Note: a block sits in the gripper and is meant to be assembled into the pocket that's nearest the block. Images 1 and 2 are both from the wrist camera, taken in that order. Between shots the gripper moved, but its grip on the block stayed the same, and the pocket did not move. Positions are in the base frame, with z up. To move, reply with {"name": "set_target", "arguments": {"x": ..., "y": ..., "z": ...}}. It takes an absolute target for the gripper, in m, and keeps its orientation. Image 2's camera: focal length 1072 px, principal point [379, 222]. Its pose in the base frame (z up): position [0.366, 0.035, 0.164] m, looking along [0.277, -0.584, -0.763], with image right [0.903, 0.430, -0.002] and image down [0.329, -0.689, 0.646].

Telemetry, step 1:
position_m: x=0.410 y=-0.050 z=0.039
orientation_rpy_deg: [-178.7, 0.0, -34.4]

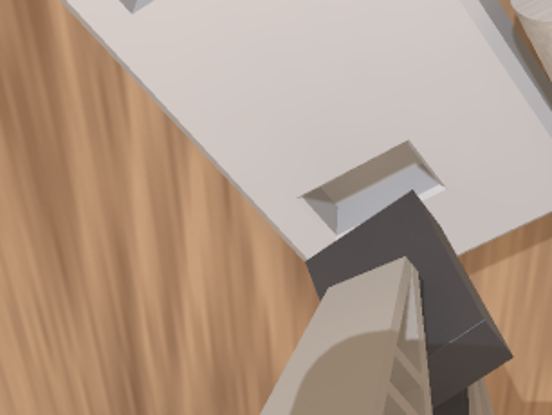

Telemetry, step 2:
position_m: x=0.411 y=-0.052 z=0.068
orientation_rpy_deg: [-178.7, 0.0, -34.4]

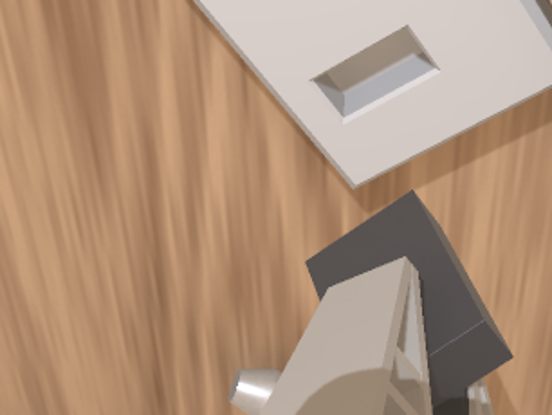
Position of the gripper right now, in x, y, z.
x=0.411 y=-0.052 z=0.068
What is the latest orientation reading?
[-178.7, 0.0, -34.4]
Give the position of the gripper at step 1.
x=0.410 y=-0.050 z=0.039
